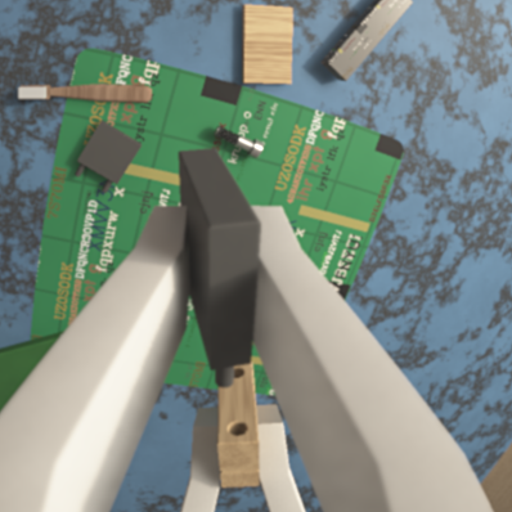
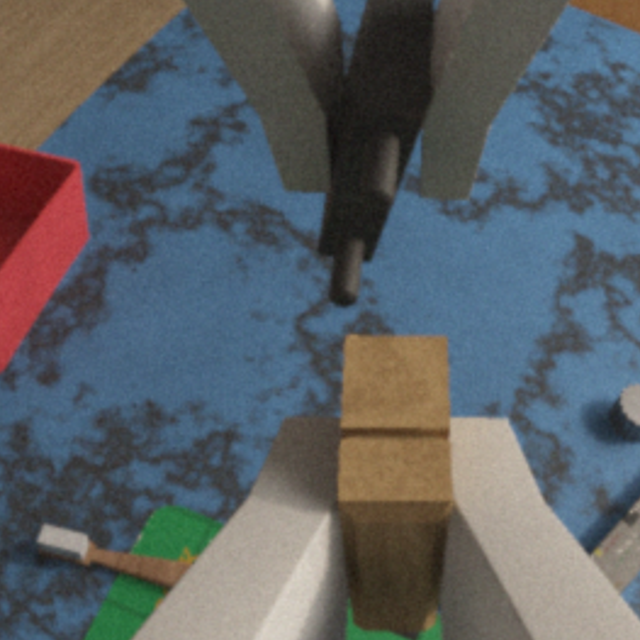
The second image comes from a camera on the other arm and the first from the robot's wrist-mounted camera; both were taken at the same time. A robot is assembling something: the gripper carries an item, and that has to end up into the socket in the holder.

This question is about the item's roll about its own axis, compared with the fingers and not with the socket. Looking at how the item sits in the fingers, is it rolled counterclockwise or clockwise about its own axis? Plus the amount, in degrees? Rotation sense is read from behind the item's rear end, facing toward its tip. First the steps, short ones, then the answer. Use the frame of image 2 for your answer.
Across its tip, its midline runs from (342, 254) to (373, 259)
Square in the fingers, that would run from (342, 256) to (373, 258)
So it's rolled about 13° counterclockwise
=> 13 degrees counterclockwise

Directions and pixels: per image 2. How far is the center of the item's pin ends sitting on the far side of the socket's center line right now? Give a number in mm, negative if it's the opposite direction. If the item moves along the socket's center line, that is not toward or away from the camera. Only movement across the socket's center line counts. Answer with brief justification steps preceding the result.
Image 2: tip at (357, 257), socket at (395, 421)
Image 1: tip at (213, 346), socket at (236, 398)
Let g be the gap along the axis, d the offset away from image 2's camera, and s the offset to the right in image 2
s ≈ -6.0 mm
In image 2 it looks 24.6 mm out along the axis: 0.84 g - 0.54 d - 0.02 s = 24.6
In image 1 it looks 14.8 mm out along the axis: 0.73 g + 0.69 d + 0.01 s = 14.8
Solving: g = 25.6 mm, d = -5.5 mm
=> -5.5

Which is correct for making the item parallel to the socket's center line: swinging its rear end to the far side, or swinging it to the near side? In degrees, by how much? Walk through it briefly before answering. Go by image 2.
Tip at (357, 257)
50 mm back along its center line: (383, 38)
If it were straight, that would be at (367, 70)
The difference has a component of 34.8 px to the near side
At about 4.37 px/mm, that's 34.8 / 4.37 = 8.0 mm
Its rear end leans asin(8.0 / 50) = 9° that way, so its tip points to the far side
=> 9 degrees to the far side

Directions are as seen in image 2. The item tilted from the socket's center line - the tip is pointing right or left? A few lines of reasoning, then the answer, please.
Tip at (357, 257)
50 mm back along its center line: (383, 38)
If it were straight, that would be at (367, 70)
The difference has a component of 16.0 px right
At about 5.43 px/mm, that's 16.0 / 5.43 = 2.9 mm
Its rear end leans asin(2.9 / 50) = 3° that way, so its tip points left
=> Left

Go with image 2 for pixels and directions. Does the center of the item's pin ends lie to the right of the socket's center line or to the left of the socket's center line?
Left

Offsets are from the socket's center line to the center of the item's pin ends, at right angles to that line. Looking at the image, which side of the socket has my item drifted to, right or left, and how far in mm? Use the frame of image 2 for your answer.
Left, 6.0 mm

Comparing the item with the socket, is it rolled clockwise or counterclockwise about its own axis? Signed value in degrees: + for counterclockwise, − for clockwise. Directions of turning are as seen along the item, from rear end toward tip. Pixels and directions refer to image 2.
13
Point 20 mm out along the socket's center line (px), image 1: (234, 349)
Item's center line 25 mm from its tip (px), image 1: (213, 275)
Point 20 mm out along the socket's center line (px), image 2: (396, 310)
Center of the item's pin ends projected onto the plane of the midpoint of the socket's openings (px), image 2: (351, 398)
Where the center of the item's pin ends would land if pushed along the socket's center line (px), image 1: (218, 411)
